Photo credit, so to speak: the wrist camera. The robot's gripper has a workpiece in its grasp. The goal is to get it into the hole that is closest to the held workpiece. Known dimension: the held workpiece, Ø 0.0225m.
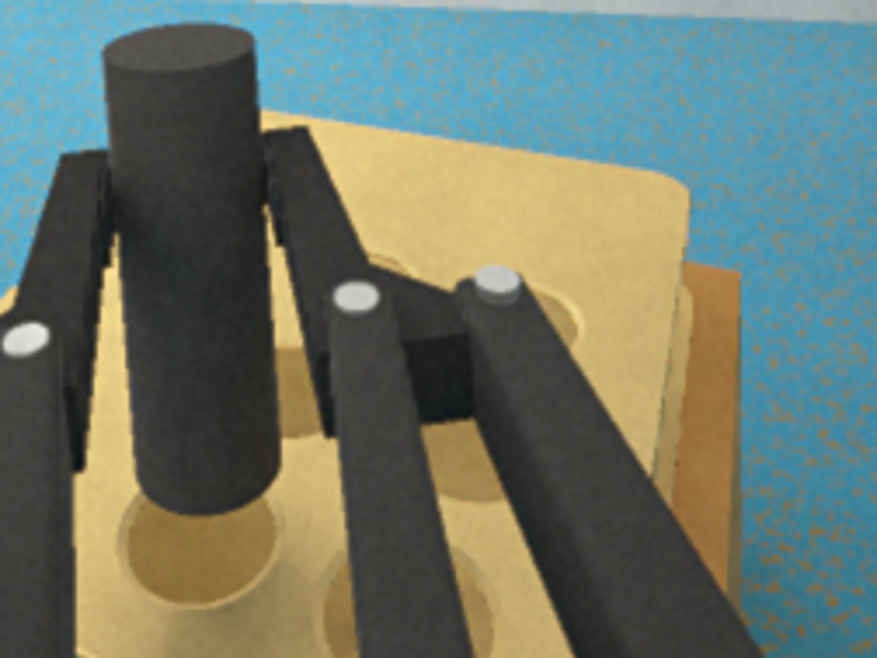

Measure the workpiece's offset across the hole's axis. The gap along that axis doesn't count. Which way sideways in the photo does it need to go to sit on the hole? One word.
left
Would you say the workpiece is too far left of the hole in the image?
No
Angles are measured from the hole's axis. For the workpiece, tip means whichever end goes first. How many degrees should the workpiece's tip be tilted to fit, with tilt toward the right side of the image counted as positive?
2°
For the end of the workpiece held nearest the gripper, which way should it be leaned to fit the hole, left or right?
left
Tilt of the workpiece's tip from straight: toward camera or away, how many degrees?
Toward, 4°
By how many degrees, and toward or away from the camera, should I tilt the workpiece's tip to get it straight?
4 degrees, away from the camera.
